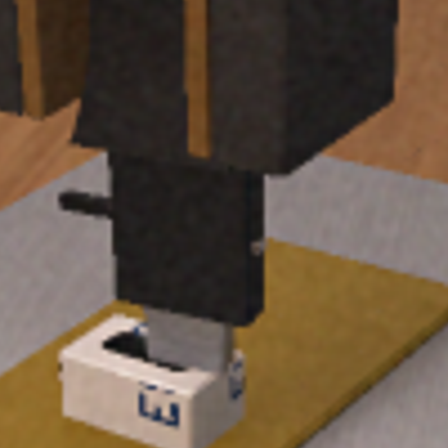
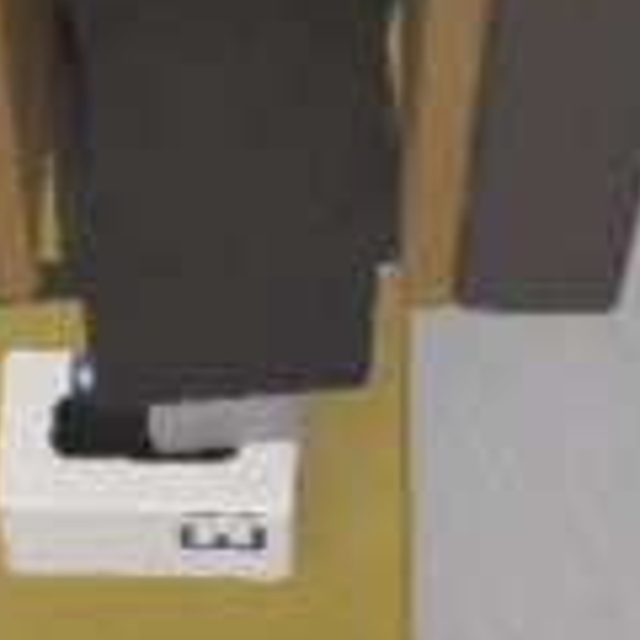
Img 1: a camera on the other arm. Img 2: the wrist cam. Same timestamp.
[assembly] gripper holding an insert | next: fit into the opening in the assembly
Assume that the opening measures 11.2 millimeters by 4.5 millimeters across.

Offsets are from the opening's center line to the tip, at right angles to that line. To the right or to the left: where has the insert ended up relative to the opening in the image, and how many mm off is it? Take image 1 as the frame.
To the right, 4 mm
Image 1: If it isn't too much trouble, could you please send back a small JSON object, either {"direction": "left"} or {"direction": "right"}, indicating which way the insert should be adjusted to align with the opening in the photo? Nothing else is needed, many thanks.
{"direction": "left"}
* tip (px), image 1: [190, 361]
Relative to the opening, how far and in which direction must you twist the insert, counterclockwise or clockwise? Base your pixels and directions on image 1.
Twist it 7° clockwise.
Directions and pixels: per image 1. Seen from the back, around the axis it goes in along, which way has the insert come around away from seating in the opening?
Counterclockwise
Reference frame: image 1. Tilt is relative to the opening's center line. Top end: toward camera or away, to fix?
away
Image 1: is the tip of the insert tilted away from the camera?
yes
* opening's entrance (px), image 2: [146, 427]
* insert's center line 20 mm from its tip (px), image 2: [227, 232]
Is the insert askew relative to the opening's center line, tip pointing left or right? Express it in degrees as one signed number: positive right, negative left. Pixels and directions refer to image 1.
1
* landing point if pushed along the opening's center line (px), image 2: [230, 427]
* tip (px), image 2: [230, 425]
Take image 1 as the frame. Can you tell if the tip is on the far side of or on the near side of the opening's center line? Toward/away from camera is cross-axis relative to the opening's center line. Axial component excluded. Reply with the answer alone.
near side
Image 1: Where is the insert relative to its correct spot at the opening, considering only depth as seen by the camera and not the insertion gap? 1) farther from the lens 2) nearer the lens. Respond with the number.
2
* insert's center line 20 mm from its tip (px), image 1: [185, 195]
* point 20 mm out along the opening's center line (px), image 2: [132, 223]
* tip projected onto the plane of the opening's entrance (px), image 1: [190, 362]
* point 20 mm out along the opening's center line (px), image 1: [149, 185]
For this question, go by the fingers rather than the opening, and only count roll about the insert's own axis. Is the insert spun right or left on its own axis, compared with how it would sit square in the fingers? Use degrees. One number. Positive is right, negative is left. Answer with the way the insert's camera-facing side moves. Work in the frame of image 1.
7
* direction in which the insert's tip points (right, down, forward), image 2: [0.00, 0.40, 0.92]
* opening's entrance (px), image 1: [151, 351]
